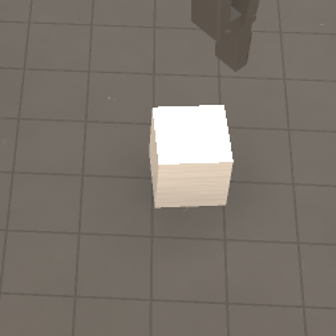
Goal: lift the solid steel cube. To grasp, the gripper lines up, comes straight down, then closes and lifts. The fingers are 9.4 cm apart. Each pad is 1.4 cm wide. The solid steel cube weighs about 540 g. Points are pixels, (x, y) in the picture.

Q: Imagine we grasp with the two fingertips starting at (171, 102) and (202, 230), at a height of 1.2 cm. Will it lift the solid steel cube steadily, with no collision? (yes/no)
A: yes
